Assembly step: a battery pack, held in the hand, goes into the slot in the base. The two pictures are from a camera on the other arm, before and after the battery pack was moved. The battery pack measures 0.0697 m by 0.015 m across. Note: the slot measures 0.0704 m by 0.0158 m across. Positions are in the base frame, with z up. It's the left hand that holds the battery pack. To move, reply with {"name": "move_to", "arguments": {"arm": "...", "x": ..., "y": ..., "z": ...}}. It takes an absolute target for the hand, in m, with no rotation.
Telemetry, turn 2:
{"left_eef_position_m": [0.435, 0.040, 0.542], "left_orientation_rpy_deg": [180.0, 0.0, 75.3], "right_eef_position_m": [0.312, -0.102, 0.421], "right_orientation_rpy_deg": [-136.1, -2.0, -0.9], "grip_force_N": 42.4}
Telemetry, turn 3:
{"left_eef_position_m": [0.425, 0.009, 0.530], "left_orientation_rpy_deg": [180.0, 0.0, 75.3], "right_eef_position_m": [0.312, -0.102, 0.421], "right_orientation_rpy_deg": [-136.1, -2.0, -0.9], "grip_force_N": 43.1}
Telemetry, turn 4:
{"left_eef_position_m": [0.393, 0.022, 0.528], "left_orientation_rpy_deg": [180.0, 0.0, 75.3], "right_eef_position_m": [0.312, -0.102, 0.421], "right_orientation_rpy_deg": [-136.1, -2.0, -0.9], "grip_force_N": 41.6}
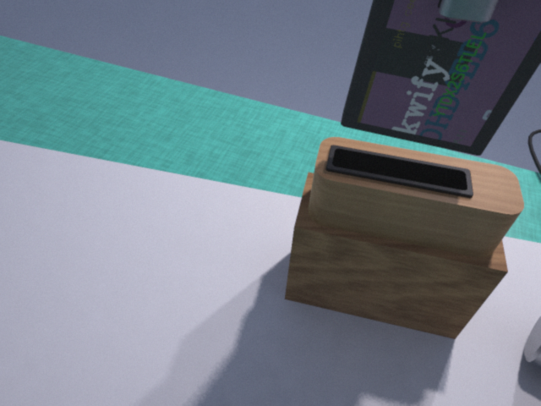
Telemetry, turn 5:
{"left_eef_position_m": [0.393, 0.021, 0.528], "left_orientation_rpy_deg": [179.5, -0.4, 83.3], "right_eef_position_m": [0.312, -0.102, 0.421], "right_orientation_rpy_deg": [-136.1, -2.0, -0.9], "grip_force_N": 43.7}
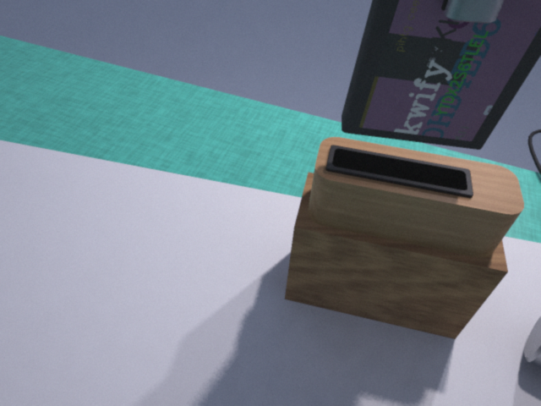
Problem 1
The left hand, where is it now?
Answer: [0.393, 0.021, 0.528]
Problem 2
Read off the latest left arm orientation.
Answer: [179.5, -0.4, 83.3]
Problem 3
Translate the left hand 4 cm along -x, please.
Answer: {"name": "move_to", "arguments": {"arm": "left", "x": 0.353, "y": 0.021, "z": 0.528}}
